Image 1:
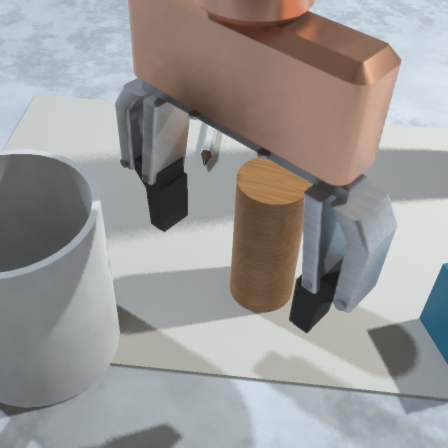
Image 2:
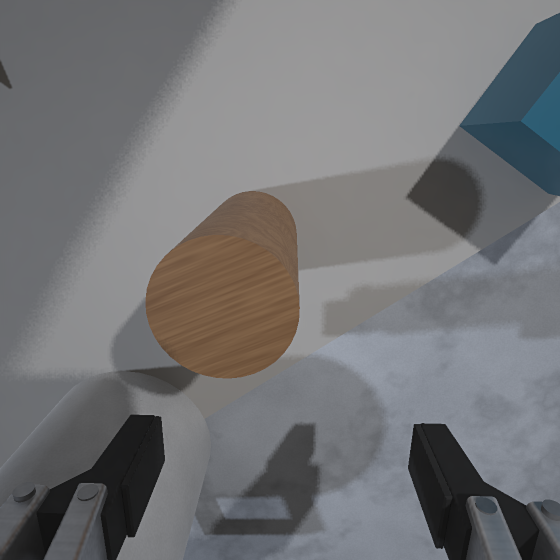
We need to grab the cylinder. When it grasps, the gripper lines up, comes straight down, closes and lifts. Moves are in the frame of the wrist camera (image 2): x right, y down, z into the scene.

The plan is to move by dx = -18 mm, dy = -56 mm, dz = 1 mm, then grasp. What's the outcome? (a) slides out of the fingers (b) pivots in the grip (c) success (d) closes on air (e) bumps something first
c

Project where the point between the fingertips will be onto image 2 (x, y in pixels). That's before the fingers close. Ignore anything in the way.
(230, 262)

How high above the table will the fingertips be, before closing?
57 mm

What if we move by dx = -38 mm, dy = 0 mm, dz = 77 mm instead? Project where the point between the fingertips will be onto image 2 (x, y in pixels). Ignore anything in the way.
(207, 383)

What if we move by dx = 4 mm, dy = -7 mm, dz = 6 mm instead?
(298, 412)

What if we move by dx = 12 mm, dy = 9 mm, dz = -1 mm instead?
(323, 471)

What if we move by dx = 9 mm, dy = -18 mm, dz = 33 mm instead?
(309, 363)

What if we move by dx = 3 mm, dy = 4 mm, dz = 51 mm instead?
(290, 406)

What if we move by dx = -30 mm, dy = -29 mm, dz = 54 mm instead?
(216, 328)

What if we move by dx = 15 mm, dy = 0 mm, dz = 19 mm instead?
(326, 420)

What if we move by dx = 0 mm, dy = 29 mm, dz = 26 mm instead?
(285, 491)
